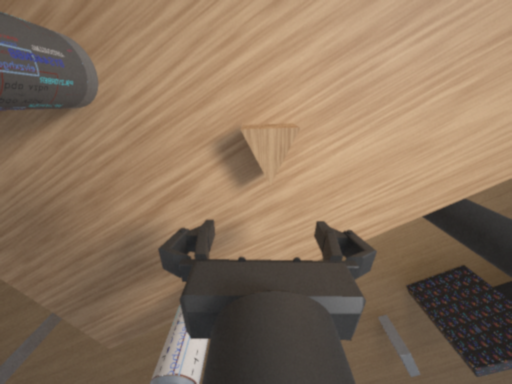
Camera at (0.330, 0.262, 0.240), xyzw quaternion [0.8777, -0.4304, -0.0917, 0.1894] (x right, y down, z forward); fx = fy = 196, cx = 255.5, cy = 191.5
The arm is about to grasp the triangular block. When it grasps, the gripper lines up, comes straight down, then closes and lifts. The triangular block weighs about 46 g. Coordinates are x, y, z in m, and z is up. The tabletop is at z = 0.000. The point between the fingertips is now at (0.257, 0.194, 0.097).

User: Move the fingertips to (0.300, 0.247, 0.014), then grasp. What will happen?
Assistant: A finger hits the triangular block on the way in.

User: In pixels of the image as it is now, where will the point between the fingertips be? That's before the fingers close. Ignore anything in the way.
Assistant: (249, 136)

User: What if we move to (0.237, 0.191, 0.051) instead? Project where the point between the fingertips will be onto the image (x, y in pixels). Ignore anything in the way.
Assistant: (254, 217)

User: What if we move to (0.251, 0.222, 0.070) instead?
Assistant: (237, 202)

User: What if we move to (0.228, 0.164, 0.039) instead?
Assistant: (267, 229)

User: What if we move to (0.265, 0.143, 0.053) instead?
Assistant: (303, 224)
